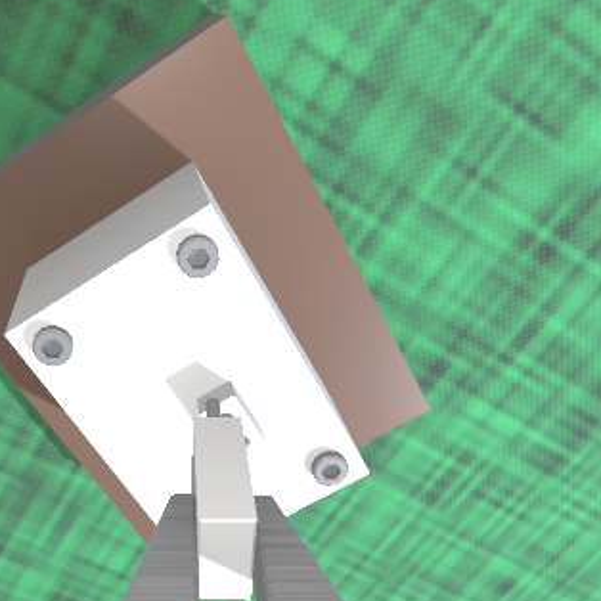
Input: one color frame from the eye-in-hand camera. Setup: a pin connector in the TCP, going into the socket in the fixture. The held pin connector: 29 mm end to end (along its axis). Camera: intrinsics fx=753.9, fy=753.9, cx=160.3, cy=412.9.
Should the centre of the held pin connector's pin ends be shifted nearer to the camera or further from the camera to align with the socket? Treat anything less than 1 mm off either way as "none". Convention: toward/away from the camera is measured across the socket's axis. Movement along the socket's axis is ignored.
further
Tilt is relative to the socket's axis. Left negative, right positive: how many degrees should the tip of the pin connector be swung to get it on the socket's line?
-3°
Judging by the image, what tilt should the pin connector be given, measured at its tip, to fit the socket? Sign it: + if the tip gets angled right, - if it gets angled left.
-3°
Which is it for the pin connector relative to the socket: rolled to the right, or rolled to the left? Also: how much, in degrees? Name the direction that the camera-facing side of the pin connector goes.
32° right
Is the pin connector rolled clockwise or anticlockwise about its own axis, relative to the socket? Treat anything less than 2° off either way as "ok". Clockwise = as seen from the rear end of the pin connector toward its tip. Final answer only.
clockwise
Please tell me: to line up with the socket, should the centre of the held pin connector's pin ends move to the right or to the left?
right
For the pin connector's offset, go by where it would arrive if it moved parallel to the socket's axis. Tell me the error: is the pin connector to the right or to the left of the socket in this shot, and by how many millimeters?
To the left, 2.8 millimeters
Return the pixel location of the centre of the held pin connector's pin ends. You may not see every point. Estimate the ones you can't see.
(212, 419)
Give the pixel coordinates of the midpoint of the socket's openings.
(234, 431)
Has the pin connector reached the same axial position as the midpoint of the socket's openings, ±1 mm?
no
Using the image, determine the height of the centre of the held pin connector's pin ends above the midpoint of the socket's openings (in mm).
14.6
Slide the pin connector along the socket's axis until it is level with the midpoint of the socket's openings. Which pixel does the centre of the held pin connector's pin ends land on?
(202, 373)
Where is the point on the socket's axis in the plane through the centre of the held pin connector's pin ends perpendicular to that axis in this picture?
(247, 482)
